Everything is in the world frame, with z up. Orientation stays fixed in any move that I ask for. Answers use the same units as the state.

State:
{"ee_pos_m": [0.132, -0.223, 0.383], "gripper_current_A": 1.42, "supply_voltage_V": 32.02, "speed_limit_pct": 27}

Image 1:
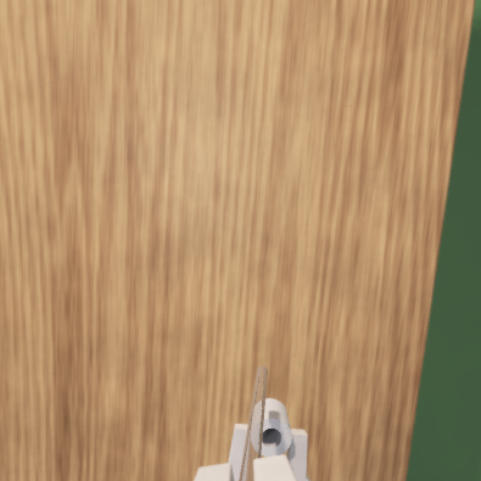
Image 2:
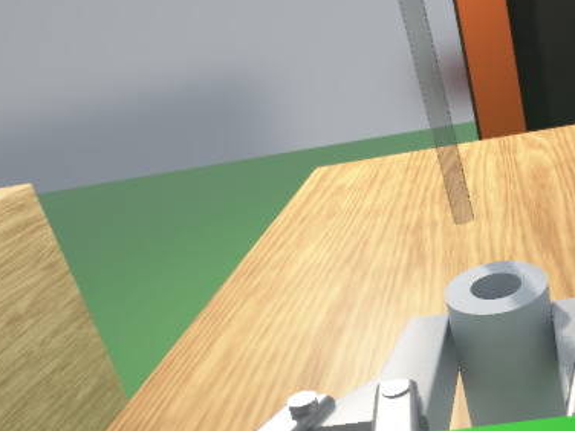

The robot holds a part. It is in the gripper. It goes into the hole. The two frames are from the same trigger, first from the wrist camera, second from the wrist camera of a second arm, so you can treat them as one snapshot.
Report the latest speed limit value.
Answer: 27%
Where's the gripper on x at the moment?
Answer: 0.132
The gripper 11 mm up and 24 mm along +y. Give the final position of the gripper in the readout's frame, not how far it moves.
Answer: [0.132, -0.199, 0.394]
